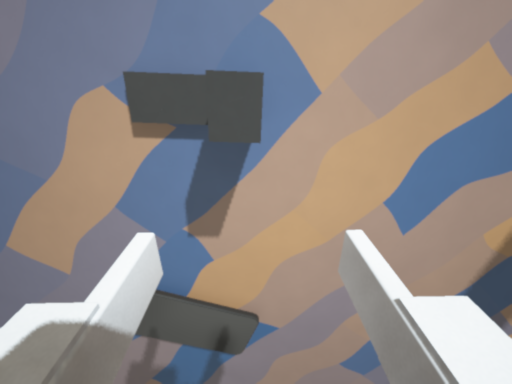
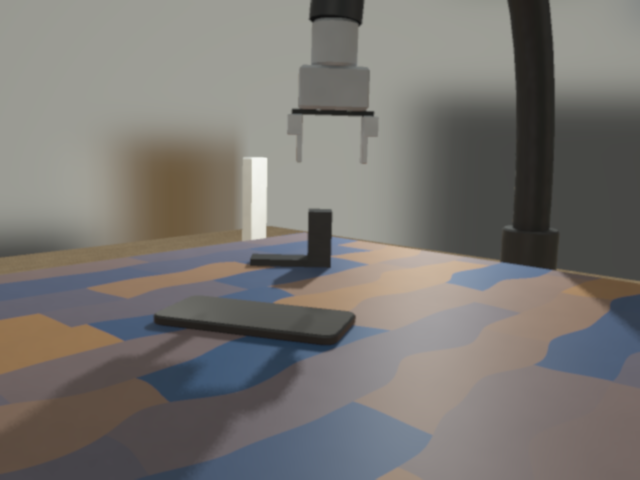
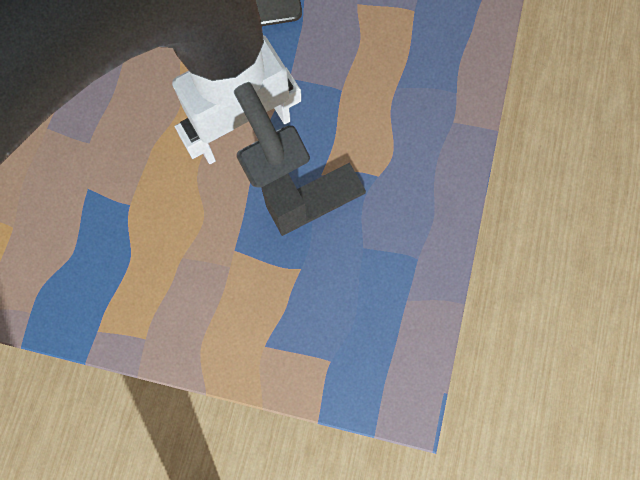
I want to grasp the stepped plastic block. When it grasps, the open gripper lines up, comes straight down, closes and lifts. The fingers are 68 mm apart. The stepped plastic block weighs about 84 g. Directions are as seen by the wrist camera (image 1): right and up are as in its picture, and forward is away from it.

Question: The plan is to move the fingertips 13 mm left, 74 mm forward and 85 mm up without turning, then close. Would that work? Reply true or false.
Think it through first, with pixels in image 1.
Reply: Open fingertips: (184, 103) and (282, 102)
Their height above the table: 26 mm
Way in: clear.
The fingers overlap it by 43 mm from their tips.
Width at the pads: 29 mm
Once gripped, the pads press on it head-on.
Weight: about 84 g
Center of mass: (221, 103), 12 mm horizontally from the middle of where it's gripped
The pads can hold that.
Answer: true

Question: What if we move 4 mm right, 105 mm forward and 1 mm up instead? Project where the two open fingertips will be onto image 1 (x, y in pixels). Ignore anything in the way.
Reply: (217, 218) and (299, 218)

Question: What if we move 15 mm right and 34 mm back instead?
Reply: (164, 292) and (459, 287)
